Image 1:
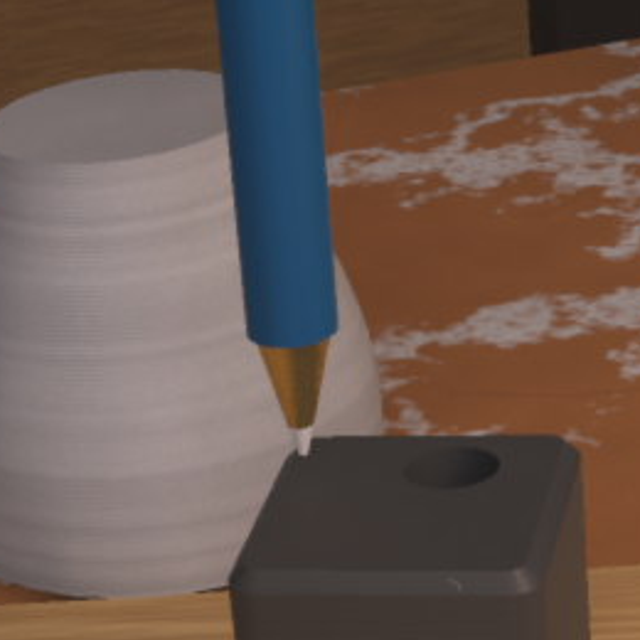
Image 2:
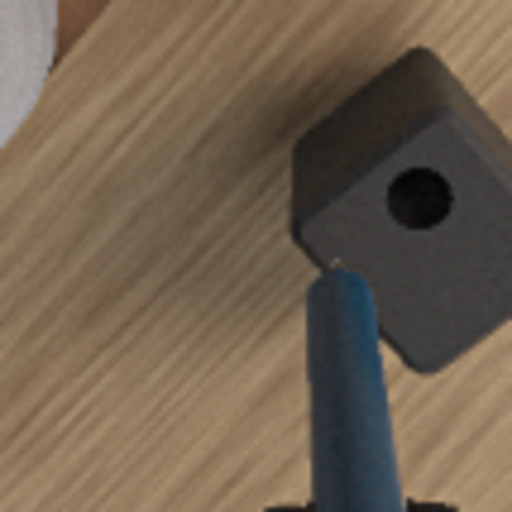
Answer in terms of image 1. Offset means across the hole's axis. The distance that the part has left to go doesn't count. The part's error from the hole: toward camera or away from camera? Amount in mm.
Away from camera, 4.6 mm.

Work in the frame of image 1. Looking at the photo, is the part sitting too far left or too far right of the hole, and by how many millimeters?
Too far left, 17.1 mm

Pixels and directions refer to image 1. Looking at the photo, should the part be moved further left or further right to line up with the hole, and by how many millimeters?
Further right, 17.1 mm
